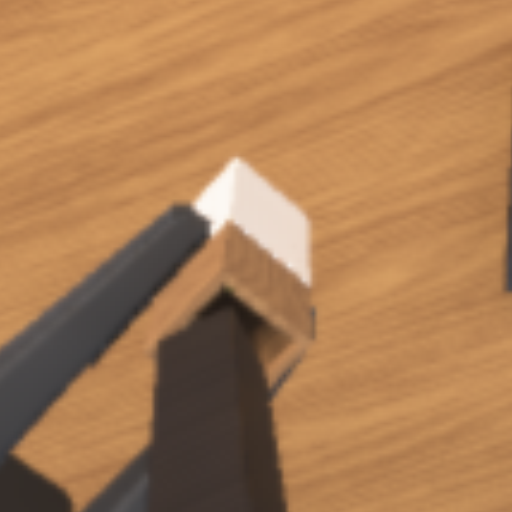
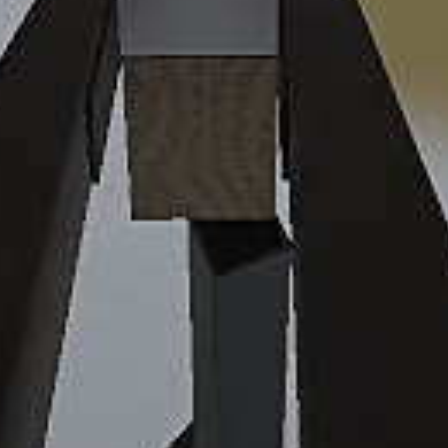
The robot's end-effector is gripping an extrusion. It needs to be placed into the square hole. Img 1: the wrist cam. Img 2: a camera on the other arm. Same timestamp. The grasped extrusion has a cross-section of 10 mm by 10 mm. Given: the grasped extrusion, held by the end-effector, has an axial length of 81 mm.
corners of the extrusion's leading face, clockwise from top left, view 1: (154, 342), (231, 305), (268, 375), (193, 412)
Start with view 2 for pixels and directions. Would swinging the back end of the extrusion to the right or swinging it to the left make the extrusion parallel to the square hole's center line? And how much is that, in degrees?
0 deg
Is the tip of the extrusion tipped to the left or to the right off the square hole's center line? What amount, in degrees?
0 deg
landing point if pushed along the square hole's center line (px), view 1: (217, 322)
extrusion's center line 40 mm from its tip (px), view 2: (238, 423)
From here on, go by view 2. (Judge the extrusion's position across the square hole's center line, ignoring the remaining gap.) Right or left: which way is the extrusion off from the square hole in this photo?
It's off to the right.
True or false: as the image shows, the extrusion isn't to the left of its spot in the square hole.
True
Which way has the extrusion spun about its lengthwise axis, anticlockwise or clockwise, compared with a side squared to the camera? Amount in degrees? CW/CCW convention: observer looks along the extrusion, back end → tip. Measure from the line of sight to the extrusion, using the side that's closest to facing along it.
clockwise, 22 deg
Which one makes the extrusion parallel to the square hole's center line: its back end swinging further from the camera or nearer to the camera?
nearer
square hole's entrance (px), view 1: (228, 348)
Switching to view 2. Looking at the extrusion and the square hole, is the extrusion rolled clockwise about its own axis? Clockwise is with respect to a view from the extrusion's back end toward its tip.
yes
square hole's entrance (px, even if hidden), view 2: (207, 163)
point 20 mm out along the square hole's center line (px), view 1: (221, 416)
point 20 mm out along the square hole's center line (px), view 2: (210, 290)
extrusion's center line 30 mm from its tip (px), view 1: (216, 463)
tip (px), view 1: (212, 359)
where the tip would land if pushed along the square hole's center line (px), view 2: (237, 151)
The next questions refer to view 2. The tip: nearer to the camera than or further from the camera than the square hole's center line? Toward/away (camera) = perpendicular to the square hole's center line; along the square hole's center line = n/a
further
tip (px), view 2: (238, 227)
